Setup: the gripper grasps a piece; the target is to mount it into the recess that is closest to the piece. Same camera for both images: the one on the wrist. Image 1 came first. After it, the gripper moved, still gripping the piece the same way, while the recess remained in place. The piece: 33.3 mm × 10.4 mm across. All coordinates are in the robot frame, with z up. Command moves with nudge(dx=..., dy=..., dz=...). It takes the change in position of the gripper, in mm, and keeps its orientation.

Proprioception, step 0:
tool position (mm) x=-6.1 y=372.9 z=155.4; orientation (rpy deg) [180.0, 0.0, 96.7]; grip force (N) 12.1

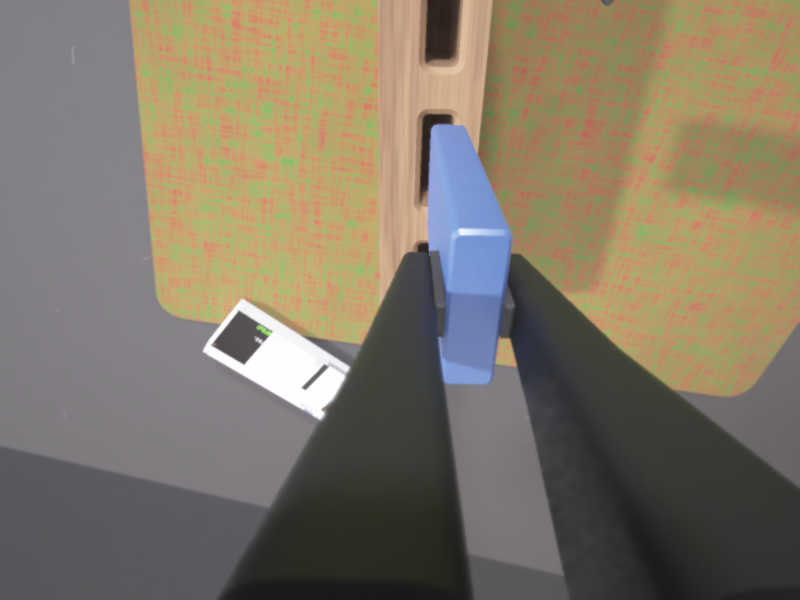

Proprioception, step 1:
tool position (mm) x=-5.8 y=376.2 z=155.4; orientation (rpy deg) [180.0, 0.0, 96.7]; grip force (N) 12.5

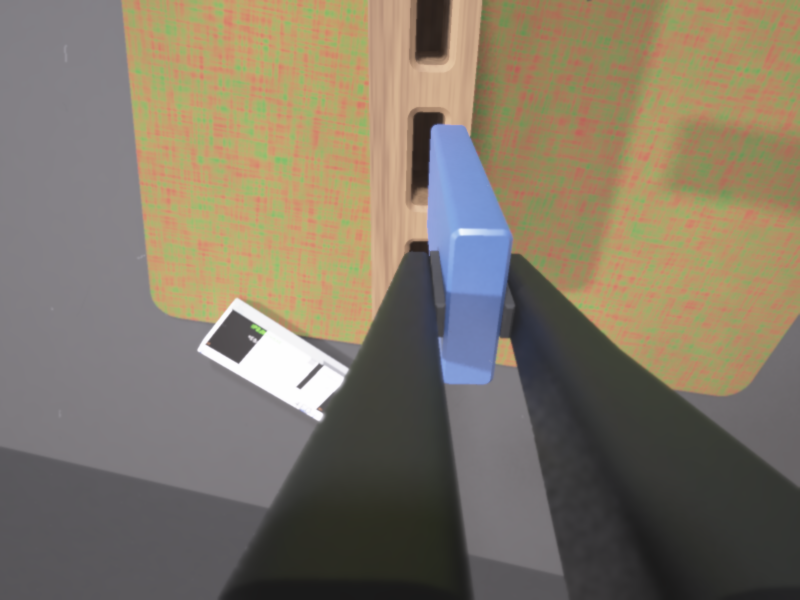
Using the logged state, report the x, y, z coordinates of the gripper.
x=-5.8 y=376.2 z=155.4
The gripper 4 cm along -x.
nudge(dx=-40.0, dy=0.0, dz=0.0)
